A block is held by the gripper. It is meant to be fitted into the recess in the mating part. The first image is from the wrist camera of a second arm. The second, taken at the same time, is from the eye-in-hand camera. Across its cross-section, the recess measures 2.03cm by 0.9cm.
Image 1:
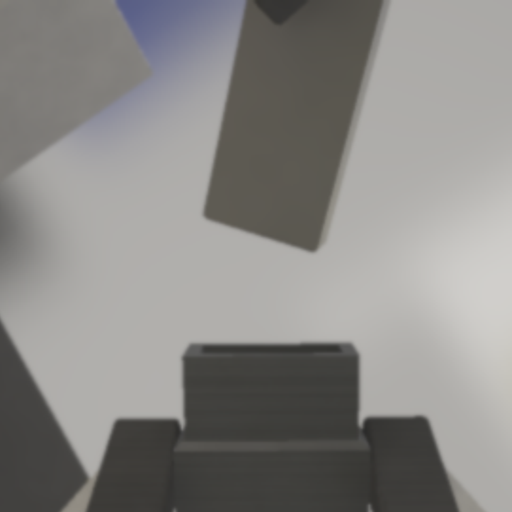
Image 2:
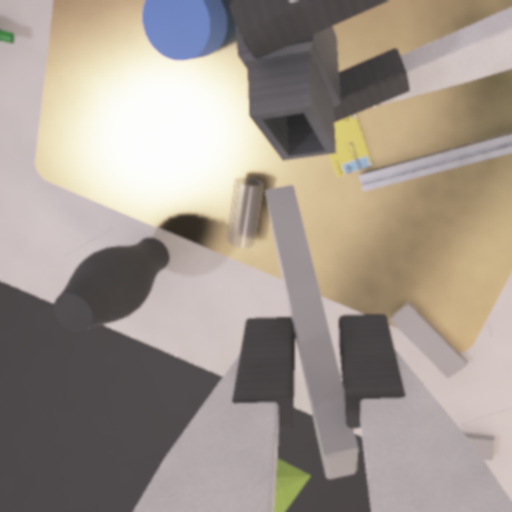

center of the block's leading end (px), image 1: (264,232)
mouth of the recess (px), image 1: (271,349)
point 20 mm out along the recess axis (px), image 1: (269,205)
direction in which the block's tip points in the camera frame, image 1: [-0.24, 0.86, 0.45]
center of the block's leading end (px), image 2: (282,209)
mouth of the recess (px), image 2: (295,136)
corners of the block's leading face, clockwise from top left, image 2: (267,189), (290,184), (295,227), (274,231)
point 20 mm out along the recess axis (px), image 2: (299,222)
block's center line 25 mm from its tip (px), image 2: (305,307)
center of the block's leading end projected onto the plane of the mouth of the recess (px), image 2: (279,140)
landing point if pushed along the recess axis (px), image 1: (265,345)

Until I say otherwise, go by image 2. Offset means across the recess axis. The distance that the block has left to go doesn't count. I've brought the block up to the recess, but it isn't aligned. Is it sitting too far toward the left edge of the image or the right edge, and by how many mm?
The left edge, 3.7 mm

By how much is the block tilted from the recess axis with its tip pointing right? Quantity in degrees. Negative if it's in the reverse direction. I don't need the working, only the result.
-9

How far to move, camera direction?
1.9 mm toward the camera.

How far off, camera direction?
1.9 mm too far from the camera.

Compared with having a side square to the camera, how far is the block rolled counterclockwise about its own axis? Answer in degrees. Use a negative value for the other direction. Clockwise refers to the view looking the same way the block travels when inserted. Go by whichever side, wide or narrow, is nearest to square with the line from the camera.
-3

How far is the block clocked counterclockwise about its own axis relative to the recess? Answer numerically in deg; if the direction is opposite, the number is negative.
-14

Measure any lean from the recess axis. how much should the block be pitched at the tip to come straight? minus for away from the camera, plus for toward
+17°

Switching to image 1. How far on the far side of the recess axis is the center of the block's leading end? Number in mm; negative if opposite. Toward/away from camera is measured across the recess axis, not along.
+4.1
